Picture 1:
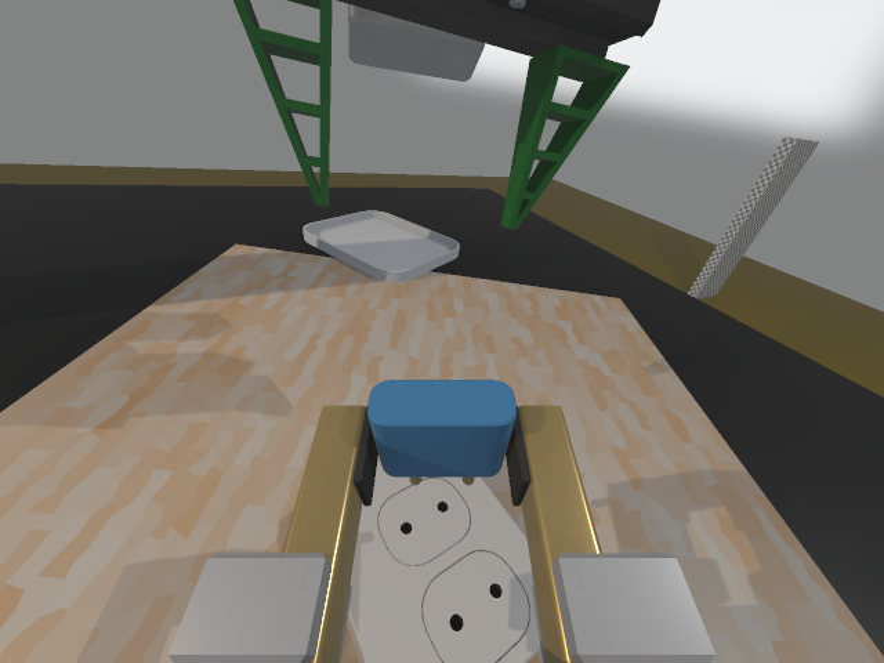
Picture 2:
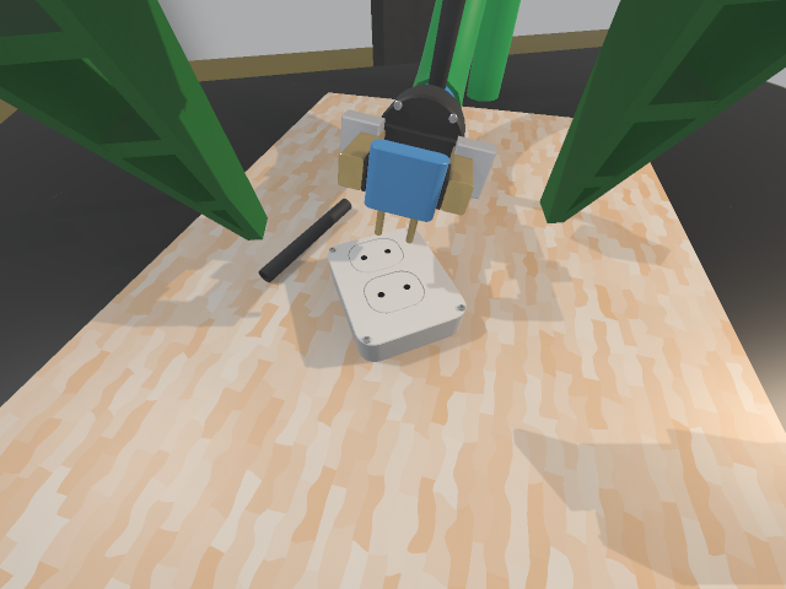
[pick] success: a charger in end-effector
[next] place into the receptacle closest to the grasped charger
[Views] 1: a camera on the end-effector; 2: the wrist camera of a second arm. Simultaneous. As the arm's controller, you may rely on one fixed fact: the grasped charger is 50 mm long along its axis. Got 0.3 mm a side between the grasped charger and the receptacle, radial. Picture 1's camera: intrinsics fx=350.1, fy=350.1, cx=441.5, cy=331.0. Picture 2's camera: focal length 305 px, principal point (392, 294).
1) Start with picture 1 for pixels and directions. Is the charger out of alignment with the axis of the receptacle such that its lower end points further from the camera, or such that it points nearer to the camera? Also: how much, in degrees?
10.4° further

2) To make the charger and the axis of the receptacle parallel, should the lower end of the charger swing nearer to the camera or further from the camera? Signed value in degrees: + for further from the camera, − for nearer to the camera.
-10.4

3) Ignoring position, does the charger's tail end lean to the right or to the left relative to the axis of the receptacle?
left

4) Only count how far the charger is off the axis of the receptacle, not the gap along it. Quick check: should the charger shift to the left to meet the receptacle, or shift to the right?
It should shift to the left.

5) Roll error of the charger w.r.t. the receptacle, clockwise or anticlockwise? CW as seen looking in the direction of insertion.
clockwise

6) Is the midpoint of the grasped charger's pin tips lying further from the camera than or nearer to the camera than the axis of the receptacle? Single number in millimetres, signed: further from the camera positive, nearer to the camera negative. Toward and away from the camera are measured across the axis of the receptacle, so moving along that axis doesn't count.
-6.3

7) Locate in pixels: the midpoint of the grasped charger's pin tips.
(441, 479)

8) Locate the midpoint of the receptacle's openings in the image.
(425, 517)

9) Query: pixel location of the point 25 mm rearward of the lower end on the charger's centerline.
(441, 446)

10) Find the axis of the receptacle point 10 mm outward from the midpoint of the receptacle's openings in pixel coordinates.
(427, 505)

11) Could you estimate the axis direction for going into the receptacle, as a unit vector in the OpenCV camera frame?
[-0.13, 0.80, 0.58]

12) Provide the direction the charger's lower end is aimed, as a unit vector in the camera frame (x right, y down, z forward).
[0.00, 0.71, 0.70]

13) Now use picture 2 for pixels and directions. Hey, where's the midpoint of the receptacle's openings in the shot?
(394, 290)

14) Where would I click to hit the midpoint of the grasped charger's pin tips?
(393, 237)

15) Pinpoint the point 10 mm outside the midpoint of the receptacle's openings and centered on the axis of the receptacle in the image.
(394, 281)

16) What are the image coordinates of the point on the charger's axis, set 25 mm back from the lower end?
(401, 199)

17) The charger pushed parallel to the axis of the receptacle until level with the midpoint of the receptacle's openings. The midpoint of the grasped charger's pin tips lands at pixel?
(393, 282)

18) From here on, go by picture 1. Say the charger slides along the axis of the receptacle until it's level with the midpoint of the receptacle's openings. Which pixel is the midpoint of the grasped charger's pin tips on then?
(429, 533)

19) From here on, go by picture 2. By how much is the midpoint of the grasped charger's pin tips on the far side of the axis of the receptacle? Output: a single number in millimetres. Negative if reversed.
7.1

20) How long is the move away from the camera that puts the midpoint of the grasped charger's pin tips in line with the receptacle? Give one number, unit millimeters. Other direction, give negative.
-7.1
